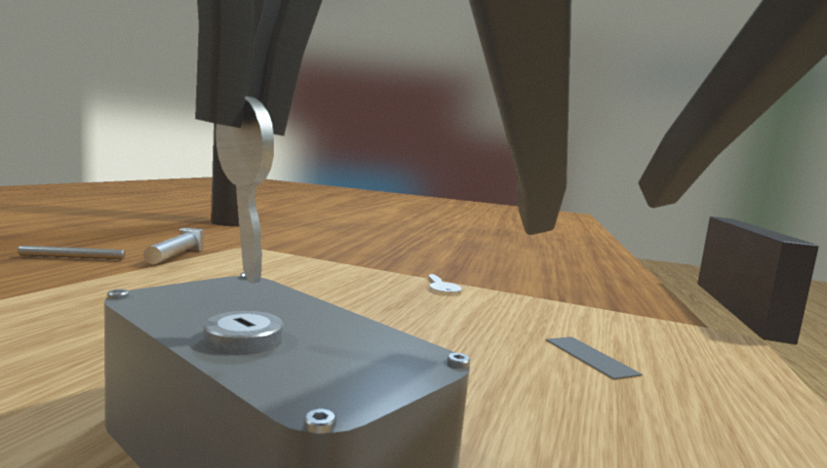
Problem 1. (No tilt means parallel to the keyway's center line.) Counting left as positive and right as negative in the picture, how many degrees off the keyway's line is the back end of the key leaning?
6°
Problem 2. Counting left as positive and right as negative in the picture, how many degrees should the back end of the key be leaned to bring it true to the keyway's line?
-6°
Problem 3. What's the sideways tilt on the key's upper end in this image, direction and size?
Left, 6°
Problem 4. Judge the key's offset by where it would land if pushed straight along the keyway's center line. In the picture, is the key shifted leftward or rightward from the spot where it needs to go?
It's shifted rightward.
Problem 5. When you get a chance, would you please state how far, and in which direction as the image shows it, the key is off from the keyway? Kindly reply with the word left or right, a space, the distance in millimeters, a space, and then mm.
right 2 mm
